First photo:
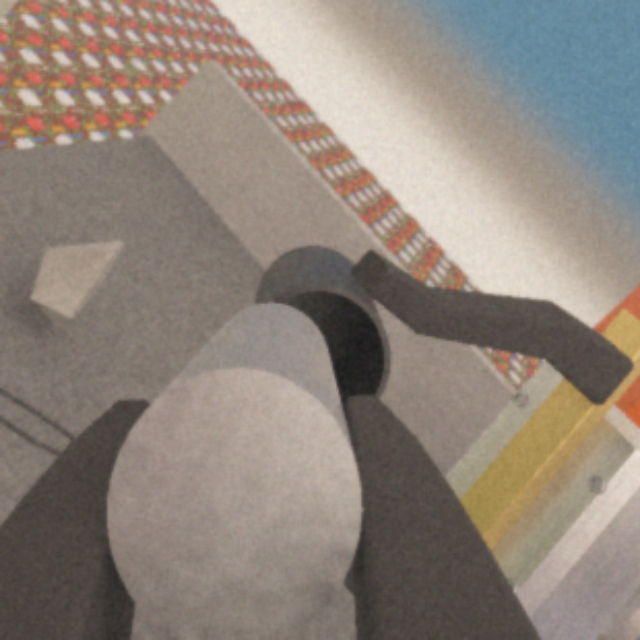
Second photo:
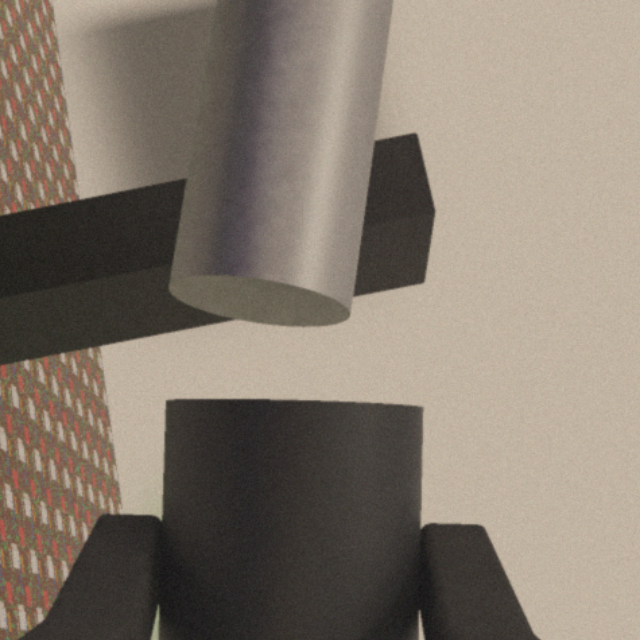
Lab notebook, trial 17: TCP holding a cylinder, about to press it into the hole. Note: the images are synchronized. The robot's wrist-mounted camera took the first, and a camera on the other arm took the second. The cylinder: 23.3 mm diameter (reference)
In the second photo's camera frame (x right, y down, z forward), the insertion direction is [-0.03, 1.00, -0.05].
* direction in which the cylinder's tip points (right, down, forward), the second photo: [-0.14, 0.98, -0.16]

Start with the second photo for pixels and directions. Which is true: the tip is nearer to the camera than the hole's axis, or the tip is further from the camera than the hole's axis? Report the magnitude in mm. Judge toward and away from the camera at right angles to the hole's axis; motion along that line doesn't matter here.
further, 9 mm

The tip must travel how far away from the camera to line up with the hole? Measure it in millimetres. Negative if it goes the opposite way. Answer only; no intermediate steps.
-9
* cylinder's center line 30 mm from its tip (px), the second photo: [292, 84]
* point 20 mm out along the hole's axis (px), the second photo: [298, 236]
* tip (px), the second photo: [259, 303]

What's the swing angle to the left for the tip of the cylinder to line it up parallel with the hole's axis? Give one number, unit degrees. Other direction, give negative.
-7

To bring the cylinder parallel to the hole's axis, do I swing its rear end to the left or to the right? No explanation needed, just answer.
left
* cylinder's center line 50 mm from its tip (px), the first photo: [255, 421]
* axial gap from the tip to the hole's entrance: 13 mm

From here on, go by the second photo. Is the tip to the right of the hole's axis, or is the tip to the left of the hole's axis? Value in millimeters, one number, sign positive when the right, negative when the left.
-5
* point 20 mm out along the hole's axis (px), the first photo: [321, 393]
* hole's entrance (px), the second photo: [294, 404]
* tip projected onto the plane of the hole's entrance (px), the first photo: [271, 346]
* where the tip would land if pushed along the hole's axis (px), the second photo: [256, 405]

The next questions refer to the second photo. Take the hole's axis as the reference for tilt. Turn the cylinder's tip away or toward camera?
away

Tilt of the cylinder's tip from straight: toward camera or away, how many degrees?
Toward, 7°
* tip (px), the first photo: [269, 366]
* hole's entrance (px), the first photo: [318, 359]
